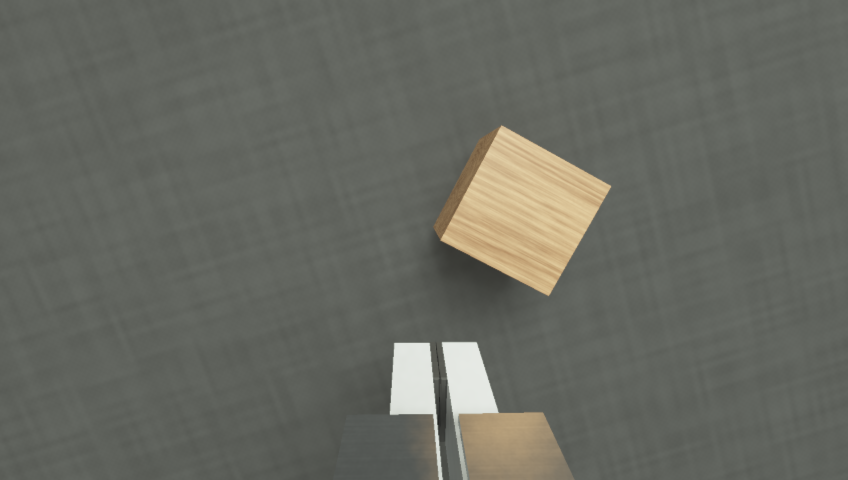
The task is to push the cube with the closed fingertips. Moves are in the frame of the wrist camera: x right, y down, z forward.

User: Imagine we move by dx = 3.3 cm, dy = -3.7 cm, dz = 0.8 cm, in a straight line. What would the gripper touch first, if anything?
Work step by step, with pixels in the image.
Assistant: Path of the gripper's tip: (434, 370) to (518, 269)
Height above the table: 3.6 cm to 2.4 cm
After 2.9 cm, a finger hits the cube at (526, 281).
Answer: The cube
